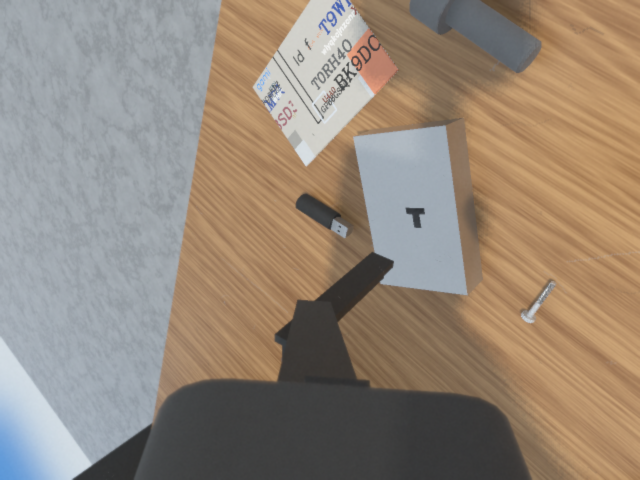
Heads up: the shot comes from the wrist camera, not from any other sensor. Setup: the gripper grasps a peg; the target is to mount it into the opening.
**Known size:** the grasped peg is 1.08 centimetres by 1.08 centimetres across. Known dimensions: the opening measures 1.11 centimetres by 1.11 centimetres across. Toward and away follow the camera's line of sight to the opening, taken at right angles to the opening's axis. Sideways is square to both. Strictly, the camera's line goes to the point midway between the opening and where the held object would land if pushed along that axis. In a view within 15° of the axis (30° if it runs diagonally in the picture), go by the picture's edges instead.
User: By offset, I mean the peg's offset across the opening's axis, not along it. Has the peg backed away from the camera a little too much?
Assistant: No
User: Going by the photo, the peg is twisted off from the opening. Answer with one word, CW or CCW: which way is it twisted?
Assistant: CW
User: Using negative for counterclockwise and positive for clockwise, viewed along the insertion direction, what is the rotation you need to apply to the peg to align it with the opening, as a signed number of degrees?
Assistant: -21.6°
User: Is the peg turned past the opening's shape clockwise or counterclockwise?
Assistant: clockwise
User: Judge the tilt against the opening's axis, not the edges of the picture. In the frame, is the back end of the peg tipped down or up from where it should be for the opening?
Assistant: down
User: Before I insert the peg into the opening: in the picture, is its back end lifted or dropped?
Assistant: Dropped
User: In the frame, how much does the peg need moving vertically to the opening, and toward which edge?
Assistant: 9.7 mm, toward the top edge
